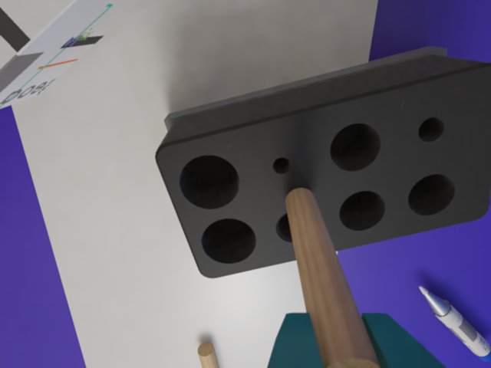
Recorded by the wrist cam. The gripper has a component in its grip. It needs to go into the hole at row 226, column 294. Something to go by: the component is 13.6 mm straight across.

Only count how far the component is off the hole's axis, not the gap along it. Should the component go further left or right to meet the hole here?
left
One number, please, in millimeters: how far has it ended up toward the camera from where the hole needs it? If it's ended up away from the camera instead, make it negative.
+15.3 mm
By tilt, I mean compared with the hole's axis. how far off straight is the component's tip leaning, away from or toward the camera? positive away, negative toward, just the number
+4°
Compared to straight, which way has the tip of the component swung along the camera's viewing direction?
Away from the camera
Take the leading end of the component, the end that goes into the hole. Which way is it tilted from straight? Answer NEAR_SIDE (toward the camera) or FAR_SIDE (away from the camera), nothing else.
FAR_SIDE
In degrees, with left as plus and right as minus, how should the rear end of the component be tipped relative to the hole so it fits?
-2°
